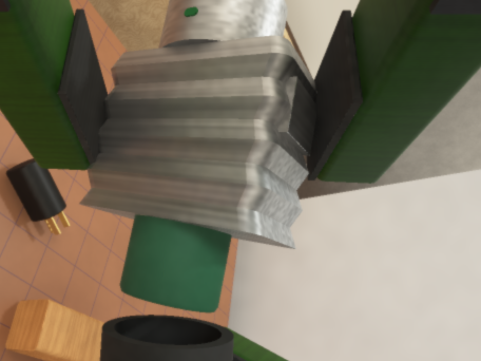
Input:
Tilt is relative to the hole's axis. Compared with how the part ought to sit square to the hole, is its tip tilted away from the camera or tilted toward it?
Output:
Toward it
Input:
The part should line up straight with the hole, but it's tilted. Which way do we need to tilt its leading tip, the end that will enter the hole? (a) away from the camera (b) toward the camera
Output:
a
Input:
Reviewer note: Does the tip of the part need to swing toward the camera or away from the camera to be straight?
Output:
The tip needs to swing 3° away from the camera.
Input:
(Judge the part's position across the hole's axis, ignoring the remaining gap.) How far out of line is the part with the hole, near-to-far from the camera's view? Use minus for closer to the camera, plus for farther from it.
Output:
+3.7 mm
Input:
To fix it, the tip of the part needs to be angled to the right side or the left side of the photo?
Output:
It needs to be angled to the right side.
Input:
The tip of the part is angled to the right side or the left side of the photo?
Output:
It is angled to the left side.
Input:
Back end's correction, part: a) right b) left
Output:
b
